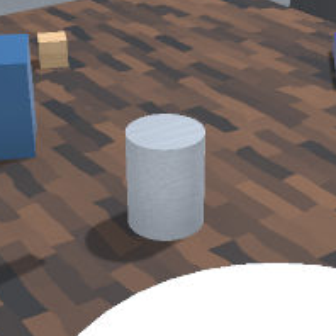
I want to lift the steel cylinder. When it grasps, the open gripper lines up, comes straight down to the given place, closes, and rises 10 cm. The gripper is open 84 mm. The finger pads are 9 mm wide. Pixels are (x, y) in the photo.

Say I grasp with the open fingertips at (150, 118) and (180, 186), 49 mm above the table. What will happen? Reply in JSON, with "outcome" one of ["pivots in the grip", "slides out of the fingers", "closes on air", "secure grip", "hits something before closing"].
{"outcome": "secure grip"}
